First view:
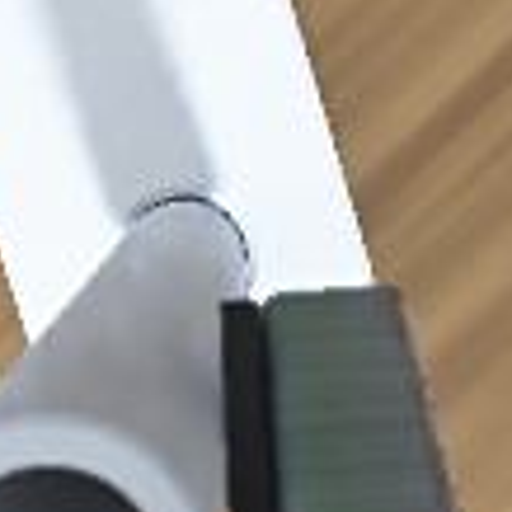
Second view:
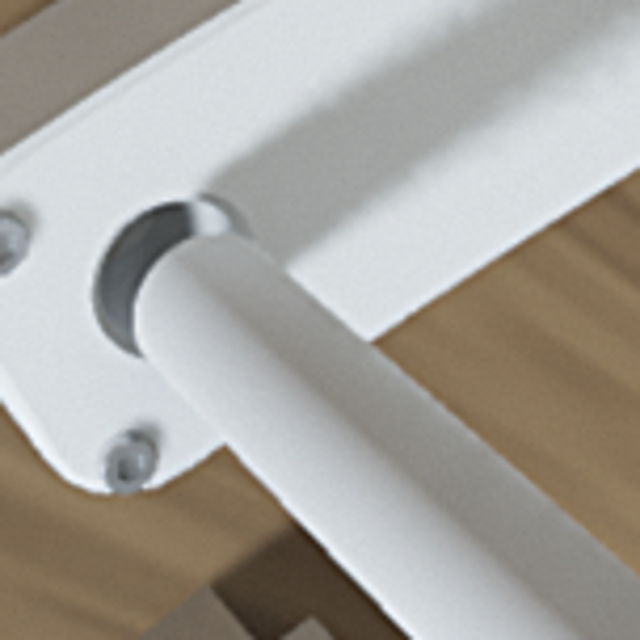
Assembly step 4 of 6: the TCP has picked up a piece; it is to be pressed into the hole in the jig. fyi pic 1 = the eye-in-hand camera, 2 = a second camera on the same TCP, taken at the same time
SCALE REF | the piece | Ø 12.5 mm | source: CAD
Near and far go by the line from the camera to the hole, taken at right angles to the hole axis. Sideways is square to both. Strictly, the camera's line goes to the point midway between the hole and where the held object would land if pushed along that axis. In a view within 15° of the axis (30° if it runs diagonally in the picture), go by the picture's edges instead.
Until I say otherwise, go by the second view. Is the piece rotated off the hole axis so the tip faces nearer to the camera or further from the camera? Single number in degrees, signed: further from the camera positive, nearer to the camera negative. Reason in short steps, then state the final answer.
If it were straight, the piece would be seen about 33° from end-on
It's seen about 33° from end-on
Its rear end leans 33 - 33 = 0°
Final answer: 0
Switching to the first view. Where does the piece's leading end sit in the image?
(182, 264)
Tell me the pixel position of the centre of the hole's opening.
(185, 258)
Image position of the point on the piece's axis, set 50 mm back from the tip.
(156, 327)
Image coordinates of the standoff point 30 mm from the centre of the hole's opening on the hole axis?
(171, 292)
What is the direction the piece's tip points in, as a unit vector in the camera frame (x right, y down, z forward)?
[0.01, -0.17, 0.98]
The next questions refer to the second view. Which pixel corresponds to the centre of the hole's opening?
(175, 276)
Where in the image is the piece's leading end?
(205, 305)
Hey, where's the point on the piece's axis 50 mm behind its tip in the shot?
(513, 598)
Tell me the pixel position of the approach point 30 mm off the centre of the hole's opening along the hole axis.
(327, 424)
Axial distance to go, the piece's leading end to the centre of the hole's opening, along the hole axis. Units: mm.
6.7 mm
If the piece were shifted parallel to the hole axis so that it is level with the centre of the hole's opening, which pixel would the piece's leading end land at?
(175, 276)
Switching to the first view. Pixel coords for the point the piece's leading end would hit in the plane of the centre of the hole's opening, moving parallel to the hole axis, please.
(185, 258)
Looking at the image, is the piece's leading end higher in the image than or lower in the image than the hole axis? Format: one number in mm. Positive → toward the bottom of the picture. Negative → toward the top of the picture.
0.0
